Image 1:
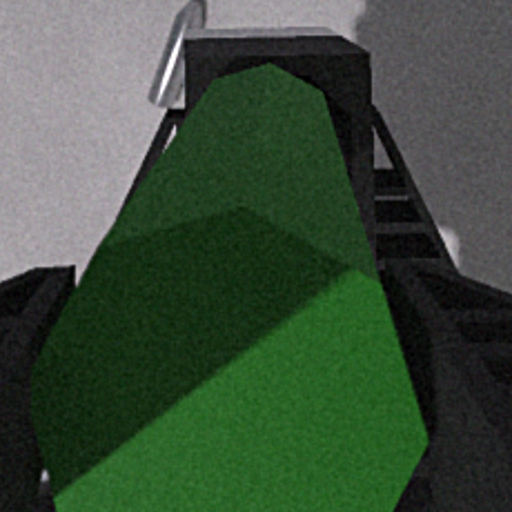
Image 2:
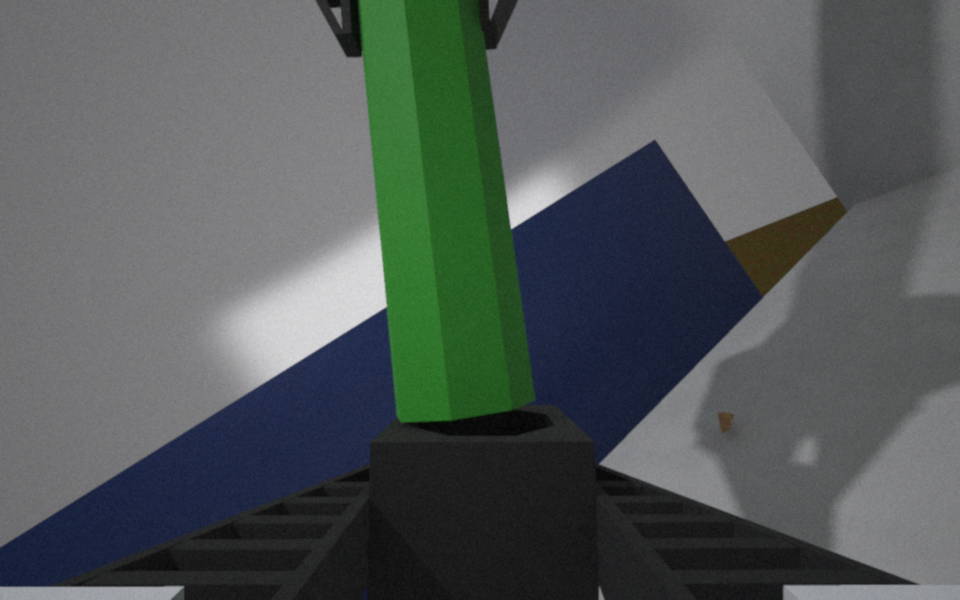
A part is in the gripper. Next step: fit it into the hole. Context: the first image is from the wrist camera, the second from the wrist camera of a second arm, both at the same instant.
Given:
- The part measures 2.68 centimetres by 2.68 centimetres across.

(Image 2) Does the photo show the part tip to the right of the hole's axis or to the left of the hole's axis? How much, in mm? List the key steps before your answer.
Tip at (464, 408), hole at (482, 419)
Gap along the axis ≈ 1.9 mm
Pushed straight in, it lands at (464, 417)
Its miss has a component of 17.2 px to the left
Scale that way ≈ 4.93 px/mm
Offset = 17.2 / 4.93 = 3.5 mm
So: left, 3.5 mm
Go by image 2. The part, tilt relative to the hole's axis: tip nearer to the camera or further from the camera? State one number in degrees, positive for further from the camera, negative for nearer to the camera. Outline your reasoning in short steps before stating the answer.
Tip at (464, 408)
50 mm back along its center line: (437, 179)
If it were straight, that would be at (464, 173)
The difference has a component of 4.1 px further from the camera
At about 1.82 px/mm, that's 4.1 / 1.82 = 2.3 mm
Its rear end leans asin(2.3 / 50) = 3° that way, so its tip points nearer to the camera
So: -3
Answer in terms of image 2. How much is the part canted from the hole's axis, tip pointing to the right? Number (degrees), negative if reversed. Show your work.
Tip at (464, 408)
50 mm back along its center line: (437, 179)
If it were straight, that would be at (464, 173)
The difference has a component of 27.2 px to the left
At about 4.55 px/mm, that's 27.2 / 4.55 = 6.0 mm
Its rear end leans asin(6.0 / 50) = 7° that way, so its tip points to the right
So: +7
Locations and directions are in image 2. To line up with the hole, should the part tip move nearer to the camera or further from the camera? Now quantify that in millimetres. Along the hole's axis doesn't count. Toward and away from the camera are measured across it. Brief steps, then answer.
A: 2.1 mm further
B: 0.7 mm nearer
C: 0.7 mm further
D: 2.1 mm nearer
Image 2: tip at (464, 408), hole at (482, 419)
Image 1: tip at (262, 141), hole at (280, 149)
Let g be the gap along the axis, d the offset away from image 2's camera, and s the offset to the right in image 2
s ≈ -3.5 mm
In image 2 it looks 2.3 mm out along the axis: 0.98 g + 0.19 d = 2.3
In image 1 it looks -2.7 mm out along the axis: 0.25 g - 0.88 d + 0.39 s = -2.7
Solving: g = 1.9 mm, d = 2.1 mm
So: D
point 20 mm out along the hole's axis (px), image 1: (293, 177)
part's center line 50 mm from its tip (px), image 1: (252, 211)
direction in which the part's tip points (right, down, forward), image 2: [0.12, 0.98, -0.14]
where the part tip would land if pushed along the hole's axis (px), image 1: (261, 139)
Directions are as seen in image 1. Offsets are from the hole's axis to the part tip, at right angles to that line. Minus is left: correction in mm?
3.6 mm
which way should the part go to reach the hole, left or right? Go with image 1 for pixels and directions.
right
